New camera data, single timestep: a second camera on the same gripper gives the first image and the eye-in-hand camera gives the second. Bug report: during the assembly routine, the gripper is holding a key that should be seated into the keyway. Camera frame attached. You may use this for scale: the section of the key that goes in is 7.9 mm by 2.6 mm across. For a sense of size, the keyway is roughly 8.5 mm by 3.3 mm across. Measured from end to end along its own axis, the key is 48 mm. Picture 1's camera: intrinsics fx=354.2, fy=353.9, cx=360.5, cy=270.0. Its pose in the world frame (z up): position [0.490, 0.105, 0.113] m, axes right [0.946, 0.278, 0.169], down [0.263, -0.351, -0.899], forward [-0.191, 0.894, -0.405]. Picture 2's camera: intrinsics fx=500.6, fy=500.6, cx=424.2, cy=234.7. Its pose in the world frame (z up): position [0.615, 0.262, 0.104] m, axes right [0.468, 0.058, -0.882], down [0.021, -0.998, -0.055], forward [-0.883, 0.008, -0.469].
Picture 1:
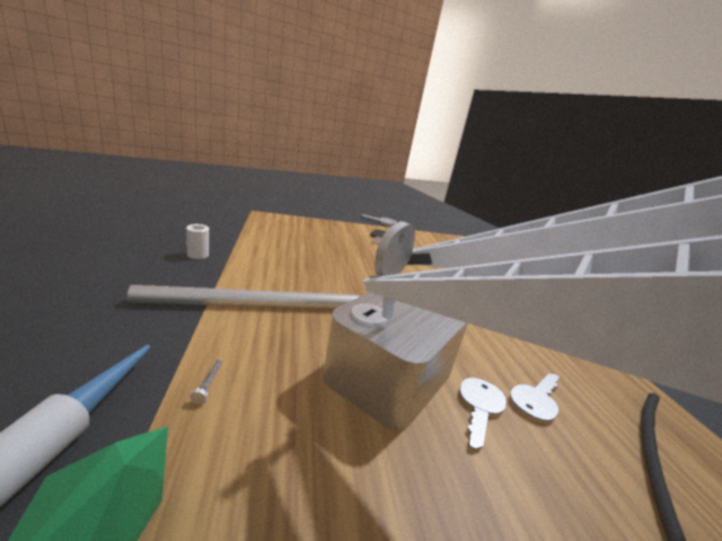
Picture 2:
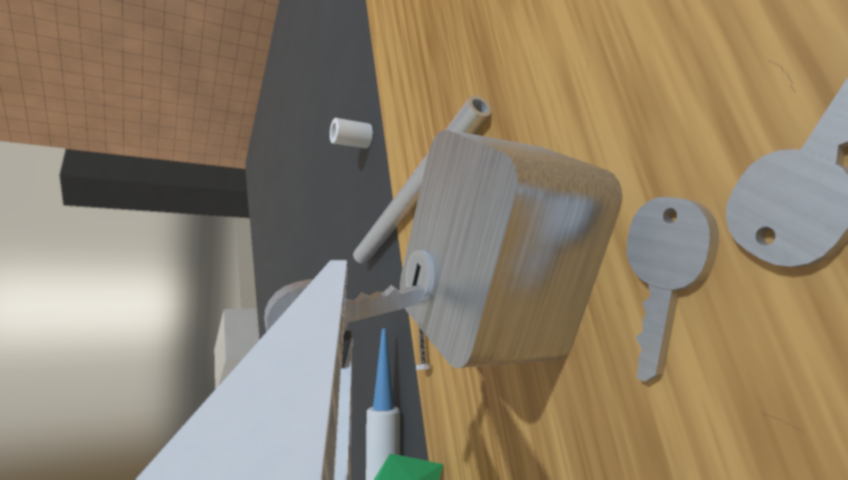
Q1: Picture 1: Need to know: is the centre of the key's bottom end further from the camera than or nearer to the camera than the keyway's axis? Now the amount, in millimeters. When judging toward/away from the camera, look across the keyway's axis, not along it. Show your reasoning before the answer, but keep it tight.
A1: Picture 1: leading end at (388, 317), keyway at (369, 312)
Picture 2: leading end at (423, 290), keyway at (416, 276)
Let g be the gap along the axis, d the offset away from picture 1's camera, and s the offset to the right in picture 1
s ≈ 9.1 mm
In picture 1 it looks -0.5 mm out along the axis: 0.86 g + 0.5 d - 0.02 s = -0.5
In picture 2 it looks 4.3 mm across the axis (down is positive): -1.0 d - 0.04 s = 4.3
Solving: g = 2.3 mm, d = -4.7 mm
Answer: nearer, 4.7 mm
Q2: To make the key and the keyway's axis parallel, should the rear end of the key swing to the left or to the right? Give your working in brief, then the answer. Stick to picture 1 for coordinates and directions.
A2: Leading end at (388, 317)
30 mm back along its center line: (394, 264)
If it were straight, that would be at (402, 258)
The difference has a component of 7.2 px to the left
At about 2.41 px/mm, that's 7.2 / 2.41 = 3.0 mm
Its rear end leans asin(3.0 / 30) = 6° that way, so its leading end points to the right
Answer: right
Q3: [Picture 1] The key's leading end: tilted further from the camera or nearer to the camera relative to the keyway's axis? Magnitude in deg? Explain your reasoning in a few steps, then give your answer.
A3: If it were straight, the key would be seen about 60° from end-on
It's seen about 47° from end-on
Its rear end leans 60 - 47 = 13° nearer to the camera, so its leading end points further from the camera
Answer: further, 13°
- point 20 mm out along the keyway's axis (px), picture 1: (377, 275)
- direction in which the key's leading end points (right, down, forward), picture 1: [-0.03, 0.81, 0.59]
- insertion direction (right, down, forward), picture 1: [-0.17, 0.90, 0.40]
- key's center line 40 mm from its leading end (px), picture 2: (294, 321)
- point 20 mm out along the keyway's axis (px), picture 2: (359, 275)
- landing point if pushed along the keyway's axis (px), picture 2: (429, 290)
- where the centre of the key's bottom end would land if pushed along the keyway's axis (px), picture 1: (387, 322)
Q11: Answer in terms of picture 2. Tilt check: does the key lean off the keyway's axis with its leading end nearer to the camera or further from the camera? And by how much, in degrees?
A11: nearer, 6°
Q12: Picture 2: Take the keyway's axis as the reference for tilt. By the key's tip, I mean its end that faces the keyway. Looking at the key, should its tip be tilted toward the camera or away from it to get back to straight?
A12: away
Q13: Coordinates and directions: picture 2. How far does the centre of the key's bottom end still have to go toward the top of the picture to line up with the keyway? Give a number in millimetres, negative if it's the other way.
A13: 4.5
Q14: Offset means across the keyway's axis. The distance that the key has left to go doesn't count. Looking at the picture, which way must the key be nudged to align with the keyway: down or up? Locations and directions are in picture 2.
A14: Up
